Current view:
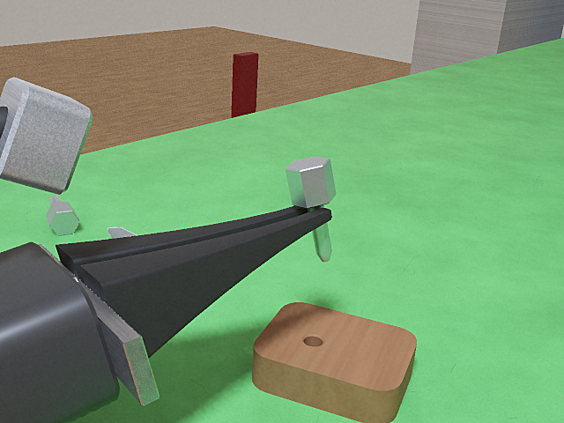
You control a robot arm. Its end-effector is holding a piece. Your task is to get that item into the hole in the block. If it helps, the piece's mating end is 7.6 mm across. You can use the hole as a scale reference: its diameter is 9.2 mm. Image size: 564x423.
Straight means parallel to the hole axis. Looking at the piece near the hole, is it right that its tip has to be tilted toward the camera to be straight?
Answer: No
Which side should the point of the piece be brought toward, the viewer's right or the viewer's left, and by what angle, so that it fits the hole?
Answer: The viewer's left, 15°
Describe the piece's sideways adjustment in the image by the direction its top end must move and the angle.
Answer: Right, 15°
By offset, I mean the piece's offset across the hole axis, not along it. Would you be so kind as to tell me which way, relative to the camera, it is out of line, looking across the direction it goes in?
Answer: Away from the camera
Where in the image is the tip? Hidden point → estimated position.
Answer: (325, 260)
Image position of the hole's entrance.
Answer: (313, 340)
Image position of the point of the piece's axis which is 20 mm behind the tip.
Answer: (318, 219)
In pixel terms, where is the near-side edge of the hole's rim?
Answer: (312, 345)
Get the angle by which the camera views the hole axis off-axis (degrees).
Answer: 56
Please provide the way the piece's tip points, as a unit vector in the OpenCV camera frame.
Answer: [0.19, 0.93, 0.33]
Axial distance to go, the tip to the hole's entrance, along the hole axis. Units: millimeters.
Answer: 42.2 mm
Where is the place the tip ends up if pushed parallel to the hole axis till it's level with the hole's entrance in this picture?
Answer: (318, 338)
